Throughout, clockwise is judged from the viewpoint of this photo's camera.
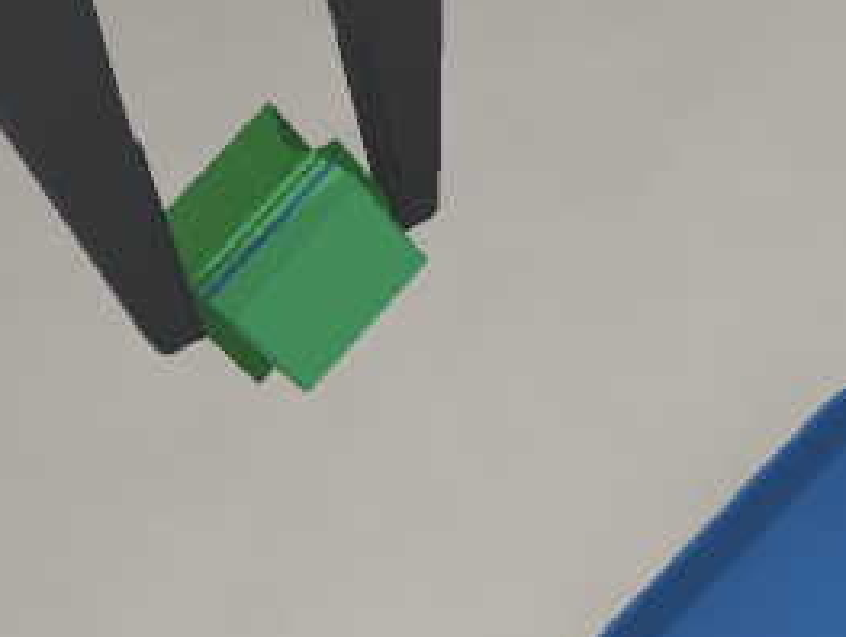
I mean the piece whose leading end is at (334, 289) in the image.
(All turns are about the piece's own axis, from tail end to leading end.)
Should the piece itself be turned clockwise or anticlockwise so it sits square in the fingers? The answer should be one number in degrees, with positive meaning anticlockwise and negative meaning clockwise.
-23
